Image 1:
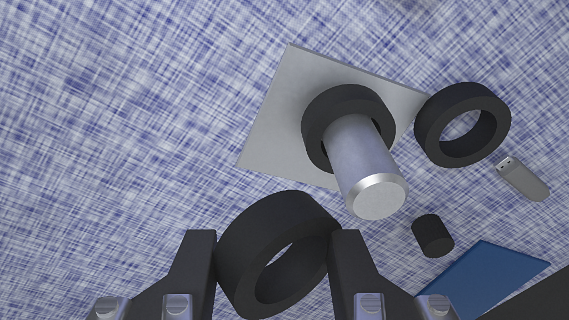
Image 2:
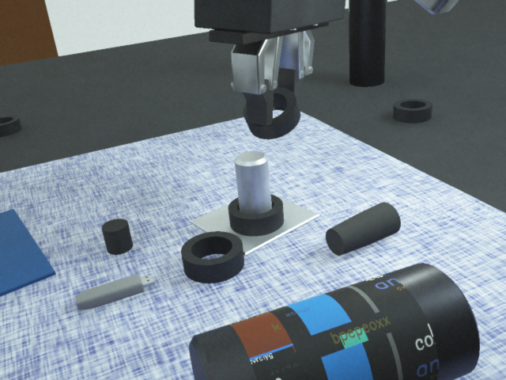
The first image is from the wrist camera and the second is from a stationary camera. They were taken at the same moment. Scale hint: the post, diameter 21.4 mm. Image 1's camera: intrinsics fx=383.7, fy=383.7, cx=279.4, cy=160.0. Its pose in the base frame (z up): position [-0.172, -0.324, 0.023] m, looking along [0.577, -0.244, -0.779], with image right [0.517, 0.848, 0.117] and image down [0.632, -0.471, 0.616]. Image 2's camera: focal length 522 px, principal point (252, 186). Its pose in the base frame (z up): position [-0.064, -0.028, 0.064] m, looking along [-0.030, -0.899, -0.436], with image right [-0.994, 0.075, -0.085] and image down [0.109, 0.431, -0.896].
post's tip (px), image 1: (379, 201)
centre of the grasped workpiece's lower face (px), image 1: (267, 240)
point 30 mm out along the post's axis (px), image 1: (415, 280)
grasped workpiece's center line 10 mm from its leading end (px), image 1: (286, 263)
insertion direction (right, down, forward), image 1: [-0.12, -0.62, 0.78]
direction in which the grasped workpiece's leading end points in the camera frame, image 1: [-0.56, -0.52, 0.64]
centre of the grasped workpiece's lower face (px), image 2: (274, 119)
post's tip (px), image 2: (250, 156)
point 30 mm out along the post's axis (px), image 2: (246, 110)
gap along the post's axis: 11 mm
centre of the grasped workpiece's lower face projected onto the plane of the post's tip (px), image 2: (275, 135)
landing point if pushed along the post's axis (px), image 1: (263, 212)

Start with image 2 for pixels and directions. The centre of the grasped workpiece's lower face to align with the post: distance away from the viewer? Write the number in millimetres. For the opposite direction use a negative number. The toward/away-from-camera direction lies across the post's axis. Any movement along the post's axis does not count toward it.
-33

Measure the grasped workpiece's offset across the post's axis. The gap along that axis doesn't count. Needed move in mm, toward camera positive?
33 mm

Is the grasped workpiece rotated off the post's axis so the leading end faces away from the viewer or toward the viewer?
away

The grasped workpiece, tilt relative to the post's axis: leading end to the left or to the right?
right

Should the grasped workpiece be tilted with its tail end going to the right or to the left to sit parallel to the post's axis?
right
